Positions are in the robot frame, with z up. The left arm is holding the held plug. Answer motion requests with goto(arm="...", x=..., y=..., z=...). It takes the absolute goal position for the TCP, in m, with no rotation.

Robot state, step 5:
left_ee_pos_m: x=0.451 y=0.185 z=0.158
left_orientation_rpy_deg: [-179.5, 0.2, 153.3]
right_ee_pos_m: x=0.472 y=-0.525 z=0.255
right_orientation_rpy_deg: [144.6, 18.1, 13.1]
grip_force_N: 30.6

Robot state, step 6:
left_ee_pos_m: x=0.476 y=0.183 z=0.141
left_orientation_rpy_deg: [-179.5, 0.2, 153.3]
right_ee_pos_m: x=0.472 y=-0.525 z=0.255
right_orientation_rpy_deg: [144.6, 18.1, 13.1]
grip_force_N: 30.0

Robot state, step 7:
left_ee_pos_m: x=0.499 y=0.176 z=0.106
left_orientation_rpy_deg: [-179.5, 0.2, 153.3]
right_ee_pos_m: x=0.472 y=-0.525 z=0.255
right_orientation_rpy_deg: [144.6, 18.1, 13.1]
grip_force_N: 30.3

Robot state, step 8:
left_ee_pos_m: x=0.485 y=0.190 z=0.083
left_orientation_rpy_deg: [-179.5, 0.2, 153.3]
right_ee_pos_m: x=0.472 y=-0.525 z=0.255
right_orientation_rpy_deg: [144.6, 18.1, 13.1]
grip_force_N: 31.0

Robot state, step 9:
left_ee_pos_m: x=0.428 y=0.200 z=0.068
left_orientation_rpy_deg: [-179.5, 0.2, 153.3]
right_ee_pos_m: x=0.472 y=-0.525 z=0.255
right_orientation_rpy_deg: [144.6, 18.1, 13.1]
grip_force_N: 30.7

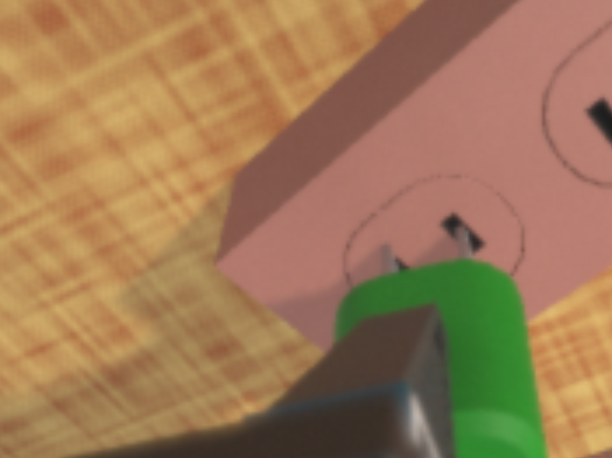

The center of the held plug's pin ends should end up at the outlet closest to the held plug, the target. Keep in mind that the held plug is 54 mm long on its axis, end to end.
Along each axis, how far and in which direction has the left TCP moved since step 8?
x=-0.057 y=0.010 z=-0.015

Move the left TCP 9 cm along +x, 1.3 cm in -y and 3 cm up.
goto(arm="left", x=0.518, y=0.187, z=0.098)

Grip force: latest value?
30.7 N
